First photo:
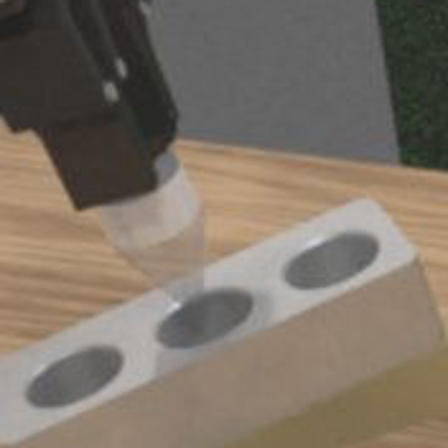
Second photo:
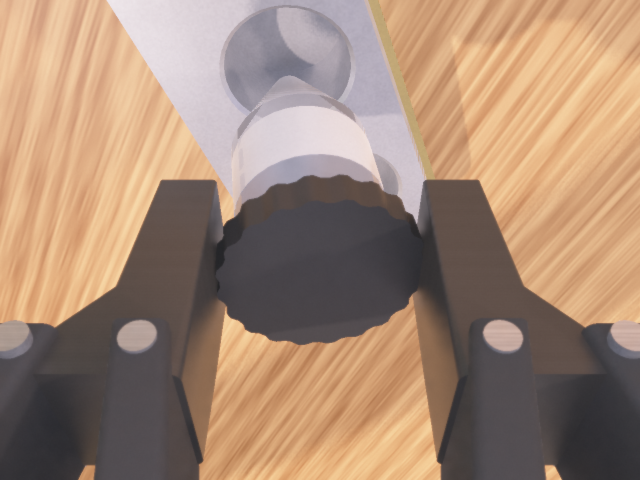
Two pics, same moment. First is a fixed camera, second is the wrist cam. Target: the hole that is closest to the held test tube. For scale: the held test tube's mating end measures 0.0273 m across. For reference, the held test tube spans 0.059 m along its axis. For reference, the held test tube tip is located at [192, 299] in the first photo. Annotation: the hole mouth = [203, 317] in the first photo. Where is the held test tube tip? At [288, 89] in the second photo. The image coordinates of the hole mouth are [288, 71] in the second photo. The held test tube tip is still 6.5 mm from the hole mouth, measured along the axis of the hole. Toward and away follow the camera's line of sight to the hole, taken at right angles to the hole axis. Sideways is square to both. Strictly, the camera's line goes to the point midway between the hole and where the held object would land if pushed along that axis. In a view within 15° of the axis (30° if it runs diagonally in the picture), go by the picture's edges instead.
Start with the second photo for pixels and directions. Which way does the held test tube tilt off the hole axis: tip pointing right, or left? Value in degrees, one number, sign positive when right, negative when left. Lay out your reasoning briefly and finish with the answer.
Tip at [288, 89]
50 mm back along its center line: [315, 241]
If it were straight, that would be at [295, 243]
The difference has a component of 20.5 px right
At about 5.85 px/mm, that's 20.5 / 5.85 = 3.5 mm
Its rear end leans asin(3.5 / 50) = 4° that way, so its tip points left
Answer: -4
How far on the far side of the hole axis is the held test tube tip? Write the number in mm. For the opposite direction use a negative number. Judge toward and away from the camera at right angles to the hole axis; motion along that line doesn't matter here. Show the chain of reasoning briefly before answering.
The second photo: tip at [288, 89], hole at [288, 71]
The first photo: tip at [192, 299], hole at [203, 317]
Let g be the gap along the axis, d the offset away from the second photo's camera, and s the offset to the right in the second photo
s ≈ 0.0 mm
In the second photo it looks 3.9 mm out along the axis: 0.49 g + 0.87 d = 3.9
In the first photo it looks 5.9 mm out along the axis: 0.89 g + 0.14 d - 0.44 s = 5.9
Solving: g = 6.5 mm, d = 0.8 mm
Answer: 0.8
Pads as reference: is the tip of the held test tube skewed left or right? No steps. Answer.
Left
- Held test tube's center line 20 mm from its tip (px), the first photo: [166, 244]
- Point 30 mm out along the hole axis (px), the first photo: [164, 231]
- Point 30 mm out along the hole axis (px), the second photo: [291, 147]
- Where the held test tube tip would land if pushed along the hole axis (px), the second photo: [288, 74]
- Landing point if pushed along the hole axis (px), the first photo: [200, 317]
